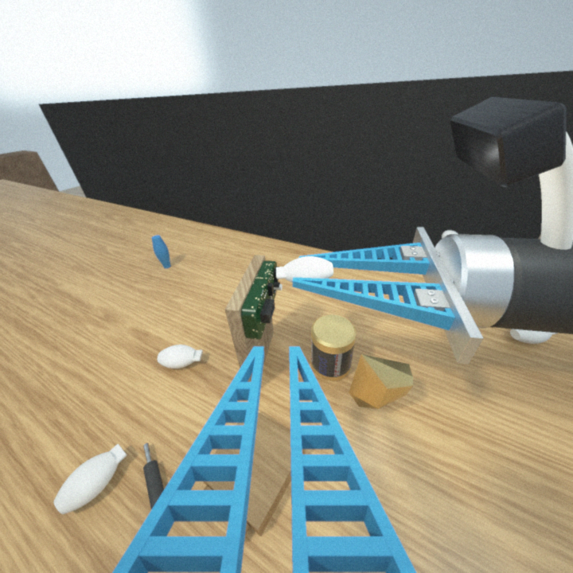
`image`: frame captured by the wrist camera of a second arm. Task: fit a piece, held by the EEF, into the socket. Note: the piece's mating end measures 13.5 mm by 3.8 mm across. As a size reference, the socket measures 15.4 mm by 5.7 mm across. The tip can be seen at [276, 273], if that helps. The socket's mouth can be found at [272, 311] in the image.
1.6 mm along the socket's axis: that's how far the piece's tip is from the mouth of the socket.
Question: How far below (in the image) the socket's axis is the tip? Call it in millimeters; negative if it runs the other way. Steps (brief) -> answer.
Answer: Tip at [276, 273], socket at [272, 311]
Gap along the axis ≈ 1.6 mm
Pushed straight in, it lands at [274, 273]
Its miss has a component of 38.3 px up in the image
Scale that way ≈ 1.25 px/mm
Offset = 38.3 / 1.25 = 30.6 mm
=> -30.6
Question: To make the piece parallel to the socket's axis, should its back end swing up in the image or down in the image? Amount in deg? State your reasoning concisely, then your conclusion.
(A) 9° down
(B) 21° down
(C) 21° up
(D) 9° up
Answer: Tip at [276, 273]
30 mm back along its center line: [314, 270]
If it were straight, that would be at [314, 275]
The difference has a component of 5.7 px up in the image
At about 1.27 px/mm, that's 5.7 / 1.27 = 4.5 mm
Its back end leans asin(4.5 / 30) = 9° that way, so its tip points down in the image
=> A
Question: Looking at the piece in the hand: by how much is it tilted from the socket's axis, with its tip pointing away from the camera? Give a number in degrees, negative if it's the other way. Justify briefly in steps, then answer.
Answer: If it were straight, the piece would be seen about 78° from end-on
It's seen about 88° from end-on
Its back end leans 88 - 78 = 10° away from the camera, so its tip points towards the camera
=> -10
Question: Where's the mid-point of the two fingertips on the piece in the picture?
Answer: [296, 270]
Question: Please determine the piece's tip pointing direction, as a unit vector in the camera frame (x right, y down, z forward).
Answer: [-1.00, 0.07, 0.00]
